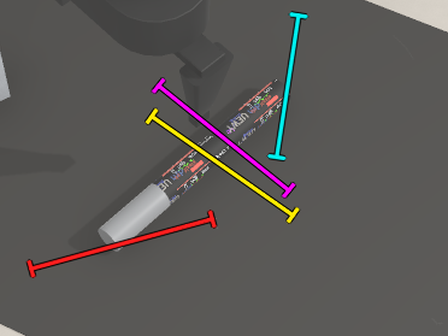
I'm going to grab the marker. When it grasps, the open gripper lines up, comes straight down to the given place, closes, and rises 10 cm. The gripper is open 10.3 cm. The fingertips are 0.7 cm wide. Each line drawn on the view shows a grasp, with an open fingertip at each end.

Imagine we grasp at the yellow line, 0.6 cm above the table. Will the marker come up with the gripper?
Yes.
